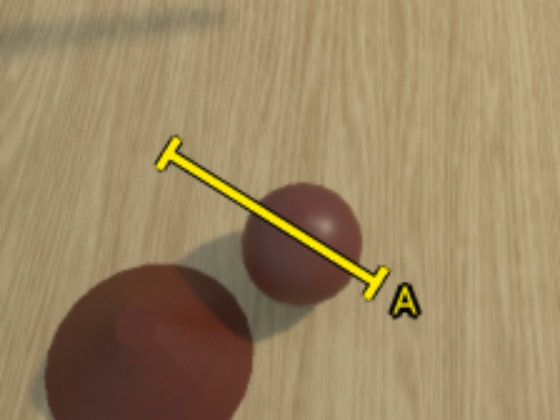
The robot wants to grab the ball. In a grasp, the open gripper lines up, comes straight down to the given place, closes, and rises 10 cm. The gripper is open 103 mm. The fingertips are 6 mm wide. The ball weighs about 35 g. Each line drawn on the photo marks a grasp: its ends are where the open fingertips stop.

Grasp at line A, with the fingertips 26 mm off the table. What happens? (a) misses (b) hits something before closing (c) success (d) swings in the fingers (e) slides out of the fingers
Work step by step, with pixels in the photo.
Open fingertips: [168, 153] and [376, 282]
Way in: clear.
The fingers overlap it by 22 mm from their tips.
Width at the pads: 46 mm
Once gripped, the pads press on it about 10° from head-on.
Weight: about 35 g
Center of mass: [302, 243], 2 mm horizontally from the middle of where it's gripped
The pads can hold that.
Answer: c
